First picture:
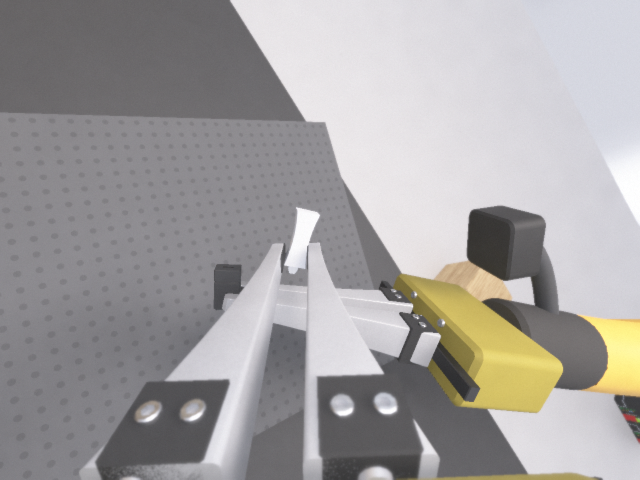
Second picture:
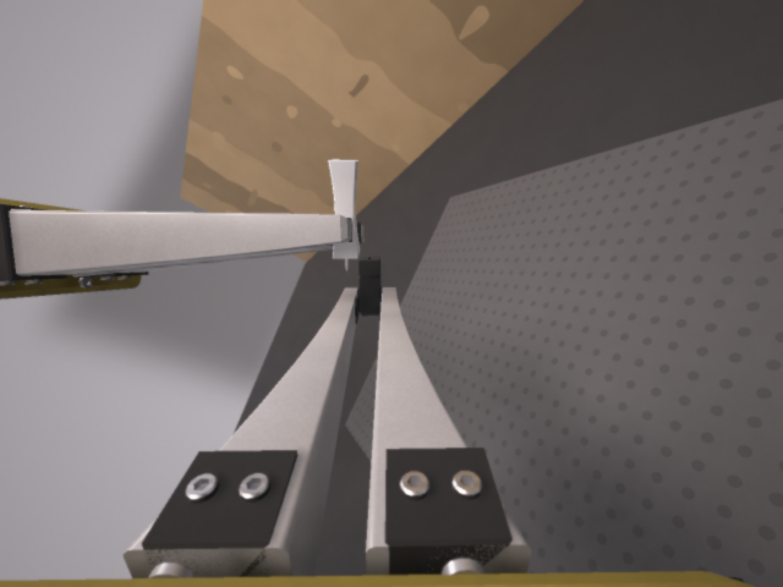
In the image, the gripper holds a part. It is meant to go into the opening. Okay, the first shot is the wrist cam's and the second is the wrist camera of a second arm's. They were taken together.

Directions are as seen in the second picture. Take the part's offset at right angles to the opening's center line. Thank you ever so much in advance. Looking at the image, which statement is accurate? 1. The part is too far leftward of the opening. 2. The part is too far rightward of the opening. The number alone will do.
1
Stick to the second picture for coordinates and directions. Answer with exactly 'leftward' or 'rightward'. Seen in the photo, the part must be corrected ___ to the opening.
rightward
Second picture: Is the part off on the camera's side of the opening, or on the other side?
the camera's side
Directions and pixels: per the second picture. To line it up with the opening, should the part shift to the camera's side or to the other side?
the other side
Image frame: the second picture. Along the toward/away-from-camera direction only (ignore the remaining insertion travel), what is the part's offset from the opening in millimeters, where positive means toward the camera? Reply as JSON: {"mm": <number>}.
{"mm": 33}
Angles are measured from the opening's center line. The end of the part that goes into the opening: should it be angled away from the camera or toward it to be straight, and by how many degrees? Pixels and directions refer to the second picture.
Toward the camera, 9°
